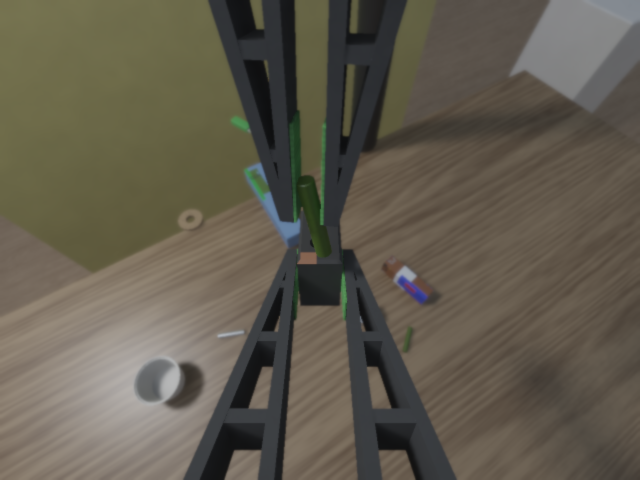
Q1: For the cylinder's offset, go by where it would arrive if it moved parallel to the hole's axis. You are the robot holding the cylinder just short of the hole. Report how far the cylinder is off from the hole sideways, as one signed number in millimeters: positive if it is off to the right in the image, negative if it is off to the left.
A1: +2.1 mm
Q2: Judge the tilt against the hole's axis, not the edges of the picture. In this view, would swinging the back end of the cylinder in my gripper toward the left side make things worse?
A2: Yes
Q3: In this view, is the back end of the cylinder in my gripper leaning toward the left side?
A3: Yes
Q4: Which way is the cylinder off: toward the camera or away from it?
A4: Toward the camera, 12.3 mm.
